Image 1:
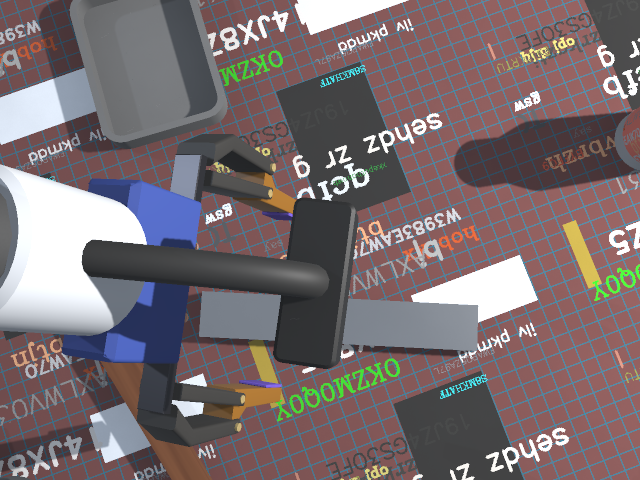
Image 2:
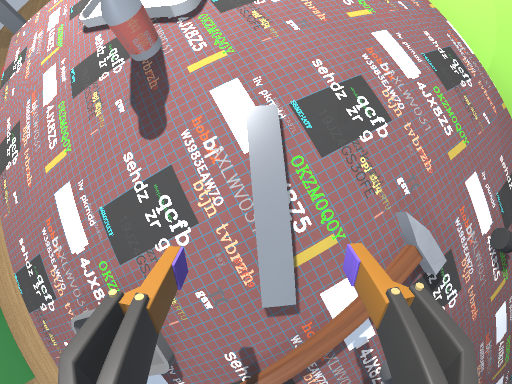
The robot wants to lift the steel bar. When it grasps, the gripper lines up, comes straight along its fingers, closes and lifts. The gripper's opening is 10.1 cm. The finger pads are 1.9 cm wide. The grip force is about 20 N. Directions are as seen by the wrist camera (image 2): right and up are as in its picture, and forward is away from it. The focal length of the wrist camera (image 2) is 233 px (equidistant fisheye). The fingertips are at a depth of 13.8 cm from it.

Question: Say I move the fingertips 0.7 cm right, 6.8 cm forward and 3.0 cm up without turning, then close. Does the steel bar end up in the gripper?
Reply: No.
